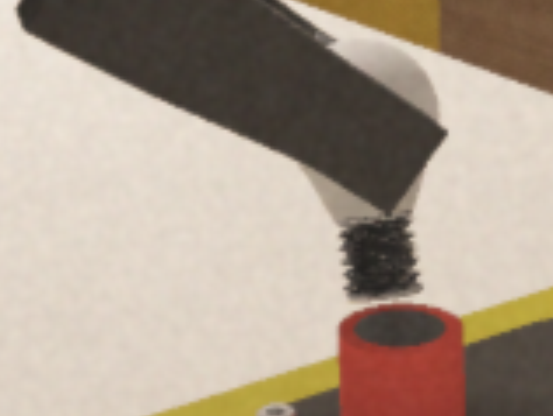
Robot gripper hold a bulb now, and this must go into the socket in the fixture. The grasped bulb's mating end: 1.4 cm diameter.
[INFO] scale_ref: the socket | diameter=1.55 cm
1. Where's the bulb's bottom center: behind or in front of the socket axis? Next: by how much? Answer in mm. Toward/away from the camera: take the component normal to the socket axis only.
3.1 mm behind
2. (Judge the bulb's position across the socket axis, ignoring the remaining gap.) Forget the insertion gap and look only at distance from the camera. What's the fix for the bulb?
Move it toward the camera.
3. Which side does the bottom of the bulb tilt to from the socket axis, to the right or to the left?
right
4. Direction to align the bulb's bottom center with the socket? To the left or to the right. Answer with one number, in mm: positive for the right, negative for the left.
2.5
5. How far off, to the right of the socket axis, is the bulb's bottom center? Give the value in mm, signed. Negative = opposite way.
-2.5
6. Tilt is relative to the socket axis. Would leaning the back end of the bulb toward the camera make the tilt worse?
No
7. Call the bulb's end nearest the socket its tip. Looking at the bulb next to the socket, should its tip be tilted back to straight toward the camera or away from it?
Its tip should be tilted back away from the camera.
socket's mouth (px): (400, 327)
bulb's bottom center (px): (384, 295)
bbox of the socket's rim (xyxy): [354, 309, 446, 347]
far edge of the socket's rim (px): (399, 309)
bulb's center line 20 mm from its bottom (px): (368, 178)
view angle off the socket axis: 66 degrees
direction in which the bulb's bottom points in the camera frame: [0.13, 0.99, 0.04]
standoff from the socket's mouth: 4.6 mm
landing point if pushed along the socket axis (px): (384, 320)
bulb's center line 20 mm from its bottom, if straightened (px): (380, 183)
